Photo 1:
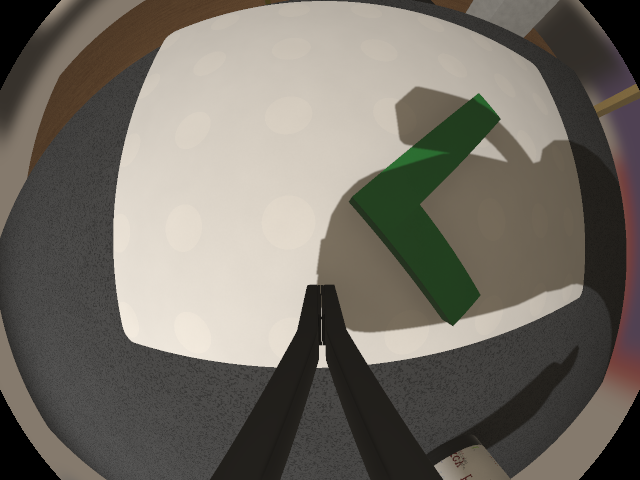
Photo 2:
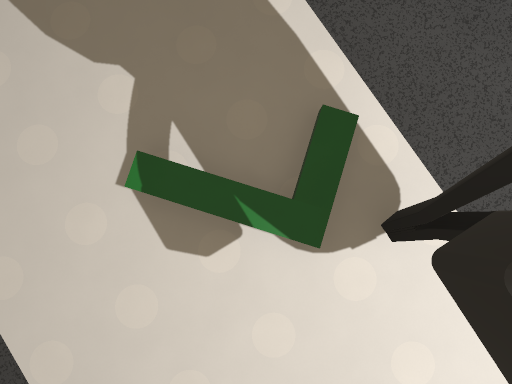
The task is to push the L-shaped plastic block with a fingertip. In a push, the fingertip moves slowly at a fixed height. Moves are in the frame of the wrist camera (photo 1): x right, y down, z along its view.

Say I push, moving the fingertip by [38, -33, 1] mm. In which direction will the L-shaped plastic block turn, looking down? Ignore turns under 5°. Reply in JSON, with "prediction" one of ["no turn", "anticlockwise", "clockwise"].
{"prediction": "no turn"}
